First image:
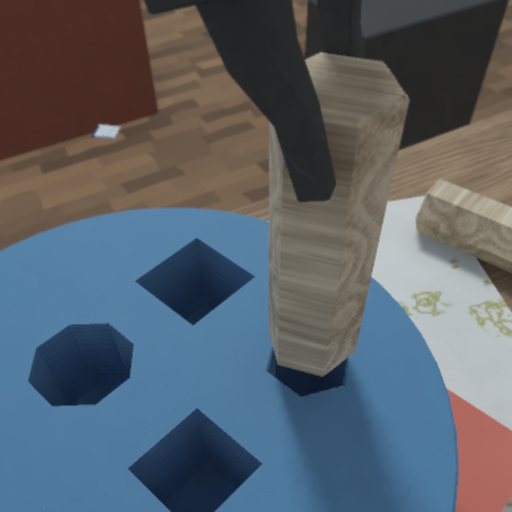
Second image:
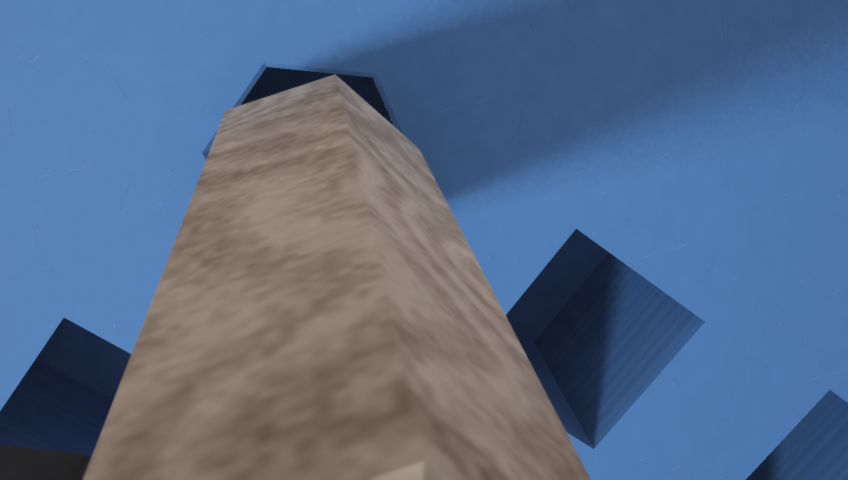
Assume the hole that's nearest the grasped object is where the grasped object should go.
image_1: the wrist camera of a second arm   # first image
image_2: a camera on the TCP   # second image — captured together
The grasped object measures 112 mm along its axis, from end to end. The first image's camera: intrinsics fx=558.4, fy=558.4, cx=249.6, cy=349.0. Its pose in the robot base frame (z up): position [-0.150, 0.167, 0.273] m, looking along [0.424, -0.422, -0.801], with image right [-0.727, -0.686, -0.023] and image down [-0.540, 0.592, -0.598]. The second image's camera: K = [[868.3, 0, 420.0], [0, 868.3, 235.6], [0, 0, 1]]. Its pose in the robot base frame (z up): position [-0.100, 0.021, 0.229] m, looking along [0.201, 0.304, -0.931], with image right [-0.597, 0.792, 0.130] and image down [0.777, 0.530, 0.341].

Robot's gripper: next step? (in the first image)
Turn the grasped object 24° clockwise, as seen from its back end. Then slide it straight in.
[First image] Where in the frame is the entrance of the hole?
x=308, y=359
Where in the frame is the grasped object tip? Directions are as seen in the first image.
x=310, y=341
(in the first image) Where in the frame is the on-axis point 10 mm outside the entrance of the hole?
x=310, y=346
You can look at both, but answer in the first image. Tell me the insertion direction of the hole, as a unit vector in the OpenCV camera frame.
[0.02, 0.60, 0.80]
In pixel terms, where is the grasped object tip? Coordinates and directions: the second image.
x=313, y=181
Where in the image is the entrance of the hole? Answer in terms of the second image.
x=312, y=161
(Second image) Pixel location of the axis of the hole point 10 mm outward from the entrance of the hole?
x=313, y=176
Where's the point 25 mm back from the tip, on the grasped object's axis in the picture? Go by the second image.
x=316, y=229
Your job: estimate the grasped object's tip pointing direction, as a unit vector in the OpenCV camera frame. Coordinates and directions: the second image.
[-0.13, -0.34, 0.93]
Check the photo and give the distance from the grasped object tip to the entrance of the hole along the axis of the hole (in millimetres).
12.9
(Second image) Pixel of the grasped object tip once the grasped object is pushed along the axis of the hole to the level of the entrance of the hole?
x=312, y=161
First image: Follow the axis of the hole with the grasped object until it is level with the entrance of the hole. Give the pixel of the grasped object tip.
x=309, y=359
